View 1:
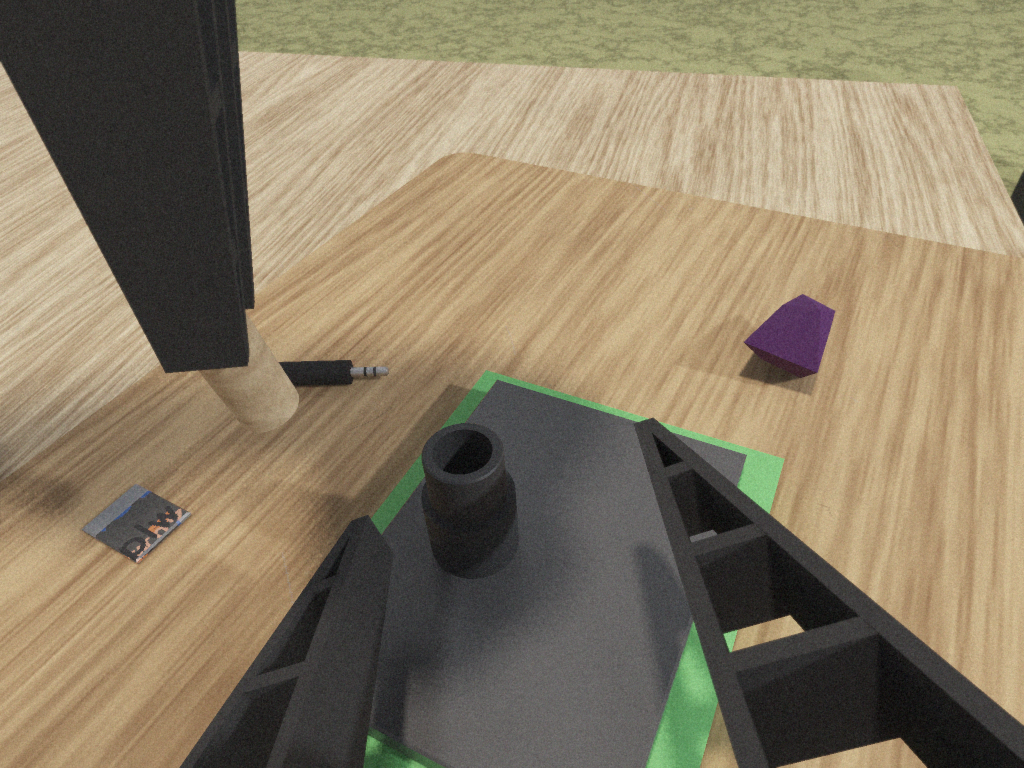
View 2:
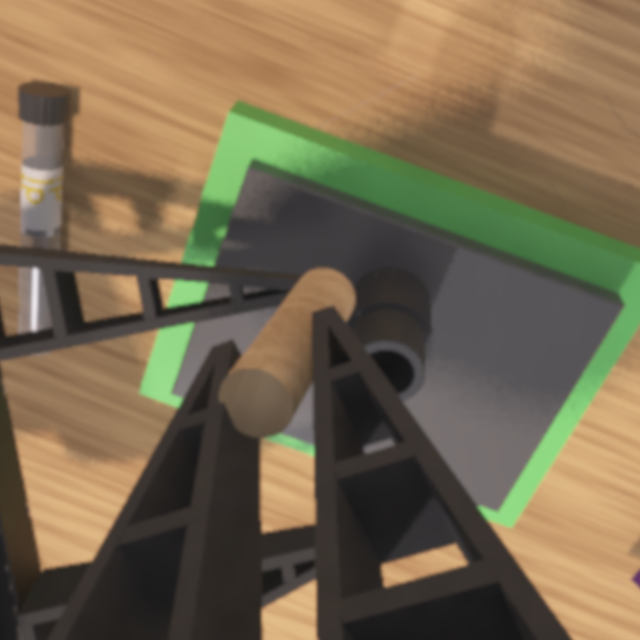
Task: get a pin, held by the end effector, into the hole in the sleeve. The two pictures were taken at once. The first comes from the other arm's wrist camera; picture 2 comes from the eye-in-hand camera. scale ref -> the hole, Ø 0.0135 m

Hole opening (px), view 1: [462, 451]
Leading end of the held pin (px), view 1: [268, 406]
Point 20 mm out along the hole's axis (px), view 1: [453, 385]
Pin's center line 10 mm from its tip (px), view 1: [245, 373]
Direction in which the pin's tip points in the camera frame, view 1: [0.16, 0.62, 0.76]
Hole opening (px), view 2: [386, 373]
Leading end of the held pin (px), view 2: [325, 296]
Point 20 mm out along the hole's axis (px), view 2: [384, 425]
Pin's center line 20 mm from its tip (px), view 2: [297, 339]
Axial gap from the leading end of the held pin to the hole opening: 23.7 mm
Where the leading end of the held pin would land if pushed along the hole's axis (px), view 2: [335, 245]
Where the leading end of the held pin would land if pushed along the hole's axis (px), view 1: [300, 485]
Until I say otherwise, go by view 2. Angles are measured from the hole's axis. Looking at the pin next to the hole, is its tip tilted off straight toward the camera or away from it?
Its tip is tilted off away from the camera.
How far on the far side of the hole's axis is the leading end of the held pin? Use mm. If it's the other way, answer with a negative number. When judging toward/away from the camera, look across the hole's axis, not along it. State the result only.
-32.4
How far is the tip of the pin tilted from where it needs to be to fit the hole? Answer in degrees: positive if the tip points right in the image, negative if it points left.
+9°
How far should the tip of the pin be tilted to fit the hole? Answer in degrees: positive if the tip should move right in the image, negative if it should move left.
-9°
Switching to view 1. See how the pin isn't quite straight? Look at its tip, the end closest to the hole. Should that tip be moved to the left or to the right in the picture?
Left
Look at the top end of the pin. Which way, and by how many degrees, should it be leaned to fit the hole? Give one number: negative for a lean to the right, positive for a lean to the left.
-9°
